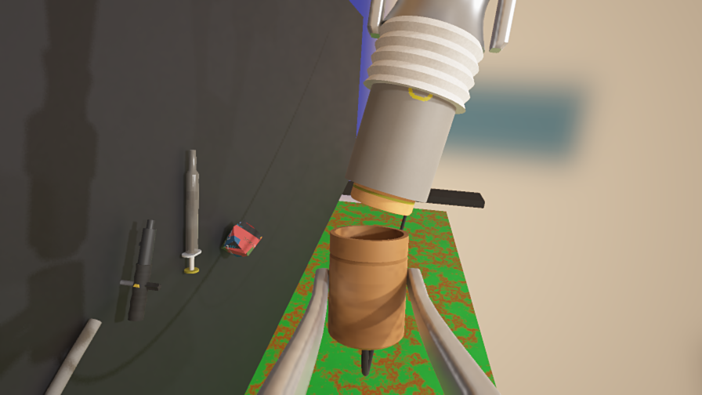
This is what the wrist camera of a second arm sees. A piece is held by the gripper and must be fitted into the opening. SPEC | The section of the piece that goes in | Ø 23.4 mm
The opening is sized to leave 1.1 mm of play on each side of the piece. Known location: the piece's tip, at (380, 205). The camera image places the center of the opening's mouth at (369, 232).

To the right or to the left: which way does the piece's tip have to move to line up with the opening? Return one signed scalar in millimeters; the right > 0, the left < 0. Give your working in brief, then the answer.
Tip at (380, 205), opening at (369, 232)
Gap along the axis ≈ 10.2 mm
Pushed straight in, it lands at (379, 232)
Its miss has a component of 9.9 px to the right
Scale that way ≈ 2.7 px/mm
Offset = 9.9 / 2.7 = 3.7 mm
Answer: -3.7
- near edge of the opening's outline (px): (368, 239)
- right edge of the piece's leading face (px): (409, 214)
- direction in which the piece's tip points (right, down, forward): [-0.28, 0.95, 0.11]
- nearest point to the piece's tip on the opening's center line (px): (370, 205)
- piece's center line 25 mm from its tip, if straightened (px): (382, 136)
